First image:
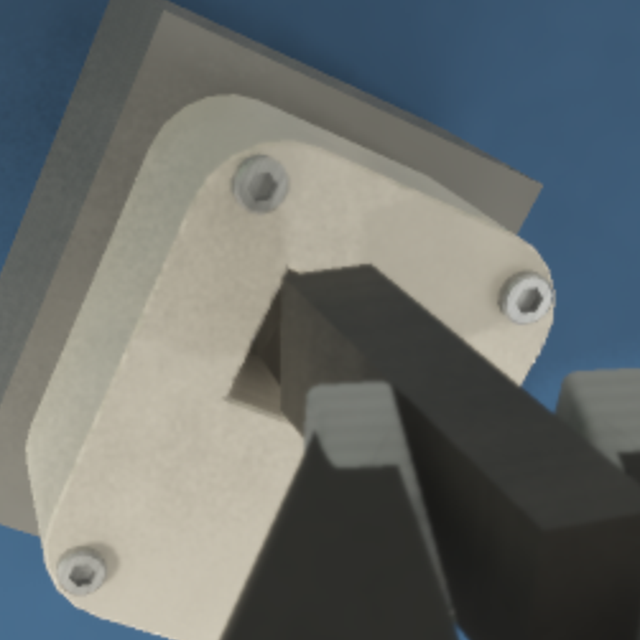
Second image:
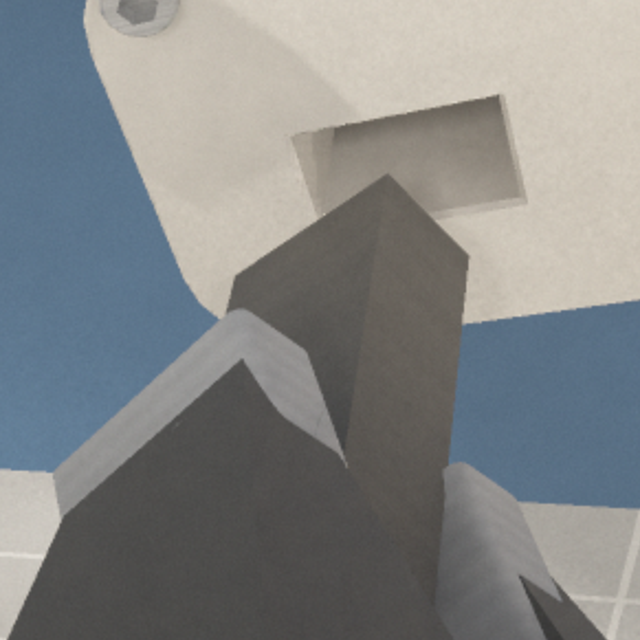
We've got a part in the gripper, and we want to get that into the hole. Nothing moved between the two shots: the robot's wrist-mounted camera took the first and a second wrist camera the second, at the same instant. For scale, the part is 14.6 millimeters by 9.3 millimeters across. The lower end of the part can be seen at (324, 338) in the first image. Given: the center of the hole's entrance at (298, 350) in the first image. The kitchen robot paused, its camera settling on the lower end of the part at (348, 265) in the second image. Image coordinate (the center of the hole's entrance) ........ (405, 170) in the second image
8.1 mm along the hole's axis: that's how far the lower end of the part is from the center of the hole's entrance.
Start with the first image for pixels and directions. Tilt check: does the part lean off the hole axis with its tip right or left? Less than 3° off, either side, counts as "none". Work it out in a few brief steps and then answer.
Tip at (324, 338)
50 mm back along its center line: (584, 600)
If it were straight, that would be at (519, 577)
The difference has a component of 72.2 px right
At about 13.68 px/mm, that's 72.2 / 13.68 = 5.3 mm
Its tail end leans asin(5.3 / 50) = 6° that way, so its tip points left
So: Left

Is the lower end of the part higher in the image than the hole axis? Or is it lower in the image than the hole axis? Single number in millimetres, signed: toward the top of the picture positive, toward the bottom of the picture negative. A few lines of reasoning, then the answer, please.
Tip at (324, 338), hole at (298, 350)
Gap along the axis ≈ 8.1 mm
Pushed straight in, it lands at (304, 313)
Its miss has a component of 37.1 px toward the top of the picture
Scale that way ≈ 8.94 px/mm
Offset = 37.1 / 8.94 = 4.1 mm
So: 4.1

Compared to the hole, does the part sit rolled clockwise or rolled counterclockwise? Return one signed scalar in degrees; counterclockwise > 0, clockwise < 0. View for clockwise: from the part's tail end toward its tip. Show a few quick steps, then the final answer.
Across its tip, its midline runs from (280, 344) to (367, 332)
Matched to the hole, that would run from (285, 324) to (362, 352)
So it's rolled about 27° counterclockwise
So: 27
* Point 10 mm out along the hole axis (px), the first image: (323, 383)
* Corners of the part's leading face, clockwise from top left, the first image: (281, 275), (370, 263), (364, 397), (280, 410)
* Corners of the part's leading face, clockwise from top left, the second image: (234, 275), (387, 173), (469, 255), (313, 349)
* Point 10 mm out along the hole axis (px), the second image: (396, 262)
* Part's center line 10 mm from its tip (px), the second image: (334, 350)
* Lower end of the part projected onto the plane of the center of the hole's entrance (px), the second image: (357, 192)

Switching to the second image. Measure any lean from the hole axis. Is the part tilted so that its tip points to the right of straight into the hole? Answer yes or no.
yes

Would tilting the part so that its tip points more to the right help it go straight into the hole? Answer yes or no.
no
